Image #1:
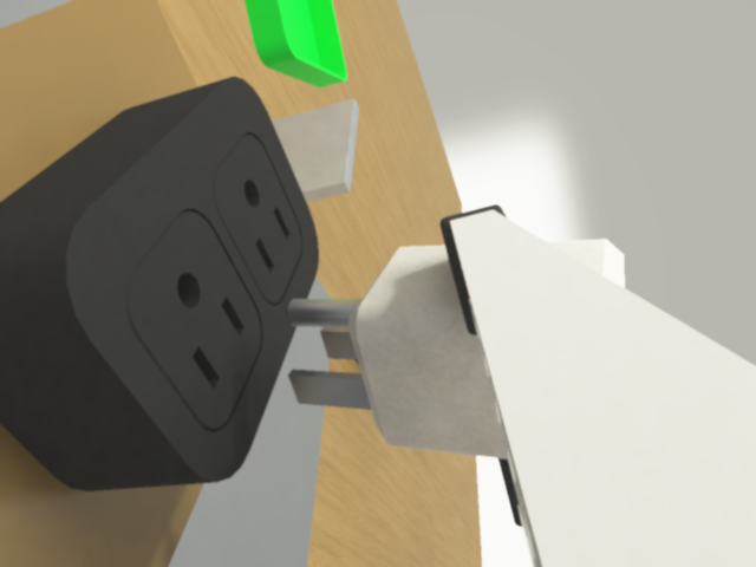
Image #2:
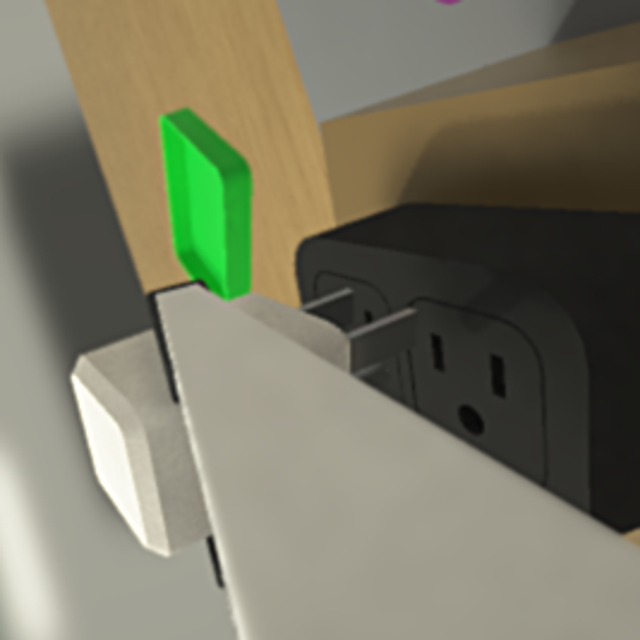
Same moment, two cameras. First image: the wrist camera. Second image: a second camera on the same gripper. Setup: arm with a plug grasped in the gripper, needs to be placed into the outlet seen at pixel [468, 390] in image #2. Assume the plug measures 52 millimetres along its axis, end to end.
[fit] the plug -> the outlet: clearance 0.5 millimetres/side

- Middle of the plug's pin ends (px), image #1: (301, 340)
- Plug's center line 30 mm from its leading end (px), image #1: (468, 346)
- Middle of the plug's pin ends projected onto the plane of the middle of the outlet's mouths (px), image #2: (439, 321)
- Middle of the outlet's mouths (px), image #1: (206, 318)
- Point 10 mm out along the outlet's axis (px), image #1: (260, 309)
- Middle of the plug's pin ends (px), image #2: (380, 342)
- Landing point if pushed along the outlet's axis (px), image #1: (246, 348)
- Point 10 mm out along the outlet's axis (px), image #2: (414, 410)

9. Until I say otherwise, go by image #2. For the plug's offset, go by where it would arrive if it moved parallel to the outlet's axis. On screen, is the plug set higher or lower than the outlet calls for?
higher

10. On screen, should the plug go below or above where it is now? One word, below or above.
below

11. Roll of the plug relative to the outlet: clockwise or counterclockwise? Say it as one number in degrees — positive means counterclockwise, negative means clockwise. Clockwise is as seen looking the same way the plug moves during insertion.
-7.4

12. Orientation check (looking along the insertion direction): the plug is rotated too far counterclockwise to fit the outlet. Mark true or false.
False
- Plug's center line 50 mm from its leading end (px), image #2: (121, 452)

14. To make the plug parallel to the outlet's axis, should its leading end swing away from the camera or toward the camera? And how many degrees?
Toward, 10.6 degrees

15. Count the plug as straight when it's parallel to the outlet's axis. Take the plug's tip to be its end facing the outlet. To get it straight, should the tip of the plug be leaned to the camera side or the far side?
Lean it 10.6° to the camera side.

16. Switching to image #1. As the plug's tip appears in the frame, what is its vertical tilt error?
Tip tilted up

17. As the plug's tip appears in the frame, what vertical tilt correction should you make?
Tip tilted down
